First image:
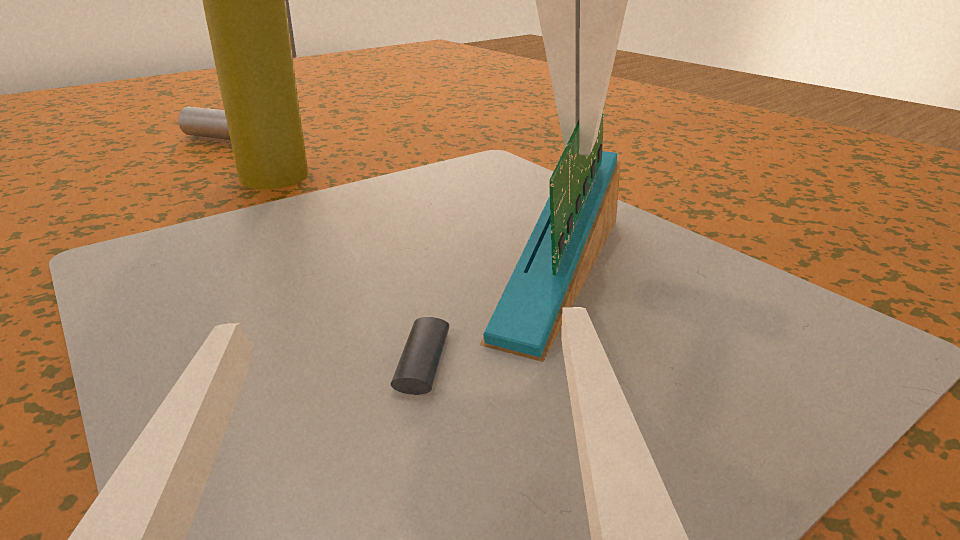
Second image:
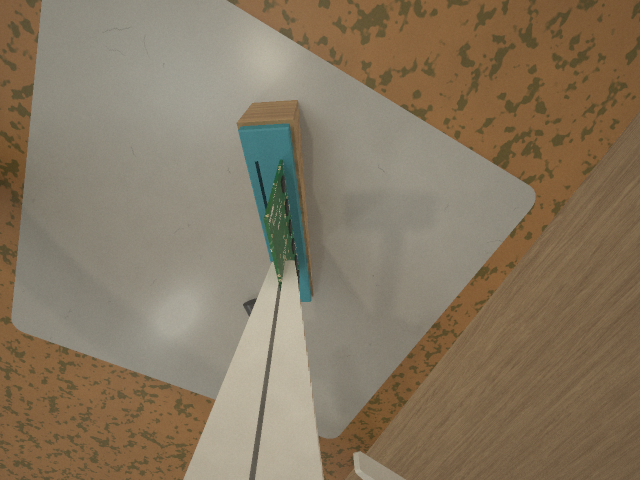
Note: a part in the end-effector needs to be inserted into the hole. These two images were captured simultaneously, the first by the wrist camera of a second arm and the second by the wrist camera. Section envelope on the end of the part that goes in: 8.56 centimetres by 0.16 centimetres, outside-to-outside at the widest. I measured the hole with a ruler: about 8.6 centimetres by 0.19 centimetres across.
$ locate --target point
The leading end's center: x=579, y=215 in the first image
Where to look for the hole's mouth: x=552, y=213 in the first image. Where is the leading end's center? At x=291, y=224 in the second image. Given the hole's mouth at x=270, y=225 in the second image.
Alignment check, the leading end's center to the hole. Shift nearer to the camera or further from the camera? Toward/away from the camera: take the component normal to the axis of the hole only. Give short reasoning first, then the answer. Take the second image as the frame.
The second image: leading end at x=291, y=224, hole at x=270, y=225
The first image: leading end at x=579, y=215, hole at x=552, y=213
Let g be the gap along the axis, d the offset away from the second image's camera, and s the offset to the right in the second image
s ≈ 12.9 mm
In the second image it looks -3.6 mm out along the axis: 0.61 g + 0.79 d - 0.05 s = -3.6
In the first image it looks -1.3 mm out along the axis: 0.75 g - 0.54 d - 0.38 s = -1.3
Solving: g = 1.4 mm, d = -4.8 mm
=> further

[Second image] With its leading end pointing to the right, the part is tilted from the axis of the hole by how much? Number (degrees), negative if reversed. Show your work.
Leading end at x=291, y=224
30 mm back along its center line: x=287, y=256
If it were straight, that would be at x=287, y=256
The difference has a component of 0.0 px to the right
At about 1.83 px/mm, that's 0.0 / 1.83 = 0.0 mm
Its back end leans asin(0.0 / 30) = 0° that way
=> 0

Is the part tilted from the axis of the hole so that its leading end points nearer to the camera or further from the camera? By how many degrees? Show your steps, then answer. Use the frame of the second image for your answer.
Leading end at x=291, y=224
30 mm back along its center line: x=287, y=256
If it were straight, that would be at x=287, y=256
The difference has a component of 0.0 px nearer to the camera
At about 1.33 px/mm, that's 0.0 / 1.33 = 0.0 mm
Its back end leans asin(0.0 / 30) = 0° that way
=> 0°
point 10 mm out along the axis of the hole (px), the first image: x=552, y=198
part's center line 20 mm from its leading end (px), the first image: x=579, y=184
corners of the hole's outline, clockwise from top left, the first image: x=572, y=165, x=576, y=166, x=528, y=270, x=524, y=269
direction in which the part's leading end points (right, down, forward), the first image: [0.11, 0.68, 0.72]
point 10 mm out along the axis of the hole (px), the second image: x=268, y=234
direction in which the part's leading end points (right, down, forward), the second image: [-0.01, -0.64, 0.77]
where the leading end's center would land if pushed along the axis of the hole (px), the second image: x=291, y=222
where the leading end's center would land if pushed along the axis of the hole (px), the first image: x=579, y=217

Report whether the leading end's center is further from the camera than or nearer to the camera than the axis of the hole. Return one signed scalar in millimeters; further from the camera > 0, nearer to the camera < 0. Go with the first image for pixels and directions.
-3.1
